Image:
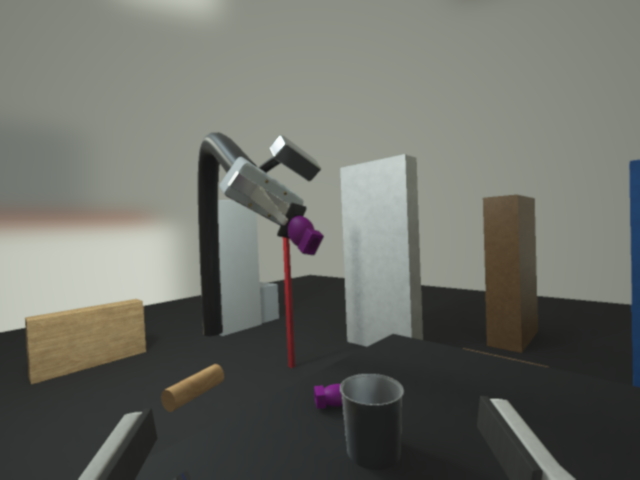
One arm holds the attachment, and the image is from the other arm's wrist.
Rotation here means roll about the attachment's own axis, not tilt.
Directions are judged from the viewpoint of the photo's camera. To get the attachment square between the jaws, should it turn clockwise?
Yes
